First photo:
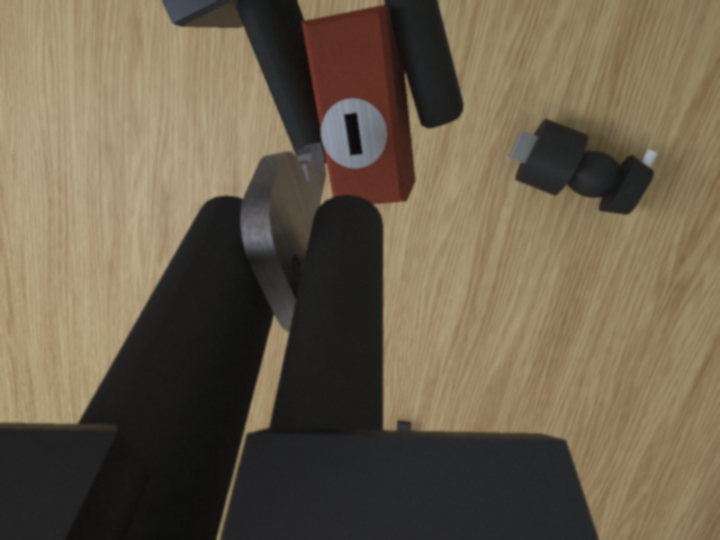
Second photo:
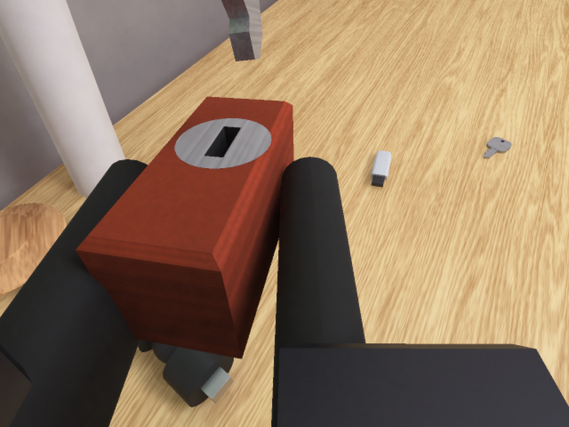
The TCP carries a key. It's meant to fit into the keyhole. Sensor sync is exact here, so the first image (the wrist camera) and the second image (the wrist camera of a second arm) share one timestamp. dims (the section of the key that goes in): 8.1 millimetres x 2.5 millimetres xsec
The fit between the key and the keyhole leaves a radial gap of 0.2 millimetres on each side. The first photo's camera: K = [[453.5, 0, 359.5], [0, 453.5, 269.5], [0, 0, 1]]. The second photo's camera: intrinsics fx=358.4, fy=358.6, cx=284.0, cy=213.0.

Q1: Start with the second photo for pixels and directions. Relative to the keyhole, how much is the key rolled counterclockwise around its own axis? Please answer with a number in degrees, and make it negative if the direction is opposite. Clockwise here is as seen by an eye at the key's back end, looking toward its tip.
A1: 2

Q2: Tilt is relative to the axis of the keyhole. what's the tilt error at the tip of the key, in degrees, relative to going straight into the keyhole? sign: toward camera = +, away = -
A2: +18°

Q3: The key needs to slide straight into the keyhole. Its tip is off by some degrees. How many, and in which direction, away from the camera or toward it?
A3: 18 degrees, toward the camera.

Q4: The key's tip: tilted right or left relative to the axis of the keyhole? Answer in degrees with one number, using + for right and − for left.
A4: 1

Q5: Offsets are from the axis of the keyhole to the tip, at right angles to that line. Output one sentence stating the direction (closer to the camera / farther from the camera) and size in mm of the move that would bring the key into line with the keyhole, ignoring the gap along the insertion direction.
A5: Move it 1.2 mm farther from the camera.

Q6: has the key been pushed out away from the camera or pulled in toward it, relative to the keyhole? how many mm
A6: pulled in toward the camera, 1.2 mm

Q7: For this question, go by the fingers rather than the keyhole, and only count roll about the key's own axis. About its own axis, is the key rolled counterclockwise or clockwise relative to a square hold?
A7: counterclockwise

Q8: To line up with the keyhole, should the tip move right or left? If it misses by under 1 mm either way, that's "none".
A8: left

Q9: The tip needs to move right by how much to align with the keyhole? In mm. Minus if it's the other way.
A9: -4.7
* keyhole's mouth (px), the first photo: (353, 134)
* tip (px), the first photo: (315, 149)
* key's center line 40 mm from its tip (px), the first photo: (278, 293)
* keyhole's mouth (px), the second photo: (223, 141)
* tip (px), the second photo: (248, 60)
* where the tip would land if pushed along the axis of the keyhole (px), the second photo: (256, 141)
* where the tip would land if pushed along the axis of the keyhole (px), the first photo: (332, 139)

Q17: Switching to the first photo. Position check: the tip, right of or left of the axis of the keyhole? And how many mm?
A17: left, 4.7 mm

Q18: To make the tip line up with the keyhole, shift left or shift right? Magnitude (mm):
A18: right, 4.7 mm
